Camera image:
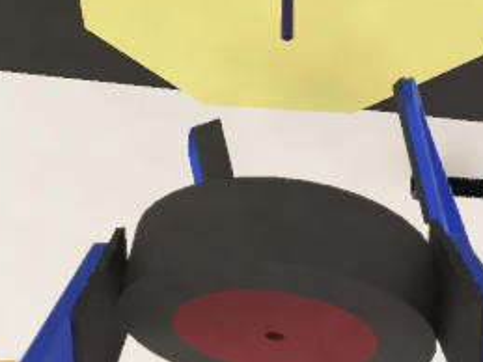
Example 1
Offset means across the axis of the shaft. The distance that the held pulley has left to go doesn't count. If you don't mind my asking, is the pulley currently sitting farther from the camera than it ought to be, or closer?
closer
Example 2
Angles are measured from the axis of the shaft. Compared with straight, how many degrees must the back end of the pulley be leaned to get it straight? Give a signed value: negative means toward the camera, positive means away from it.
+2°
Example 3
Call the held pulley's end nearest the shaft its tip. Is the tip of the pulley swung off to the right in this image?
Yes.
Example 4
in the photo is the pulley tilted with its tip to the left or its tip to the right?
right
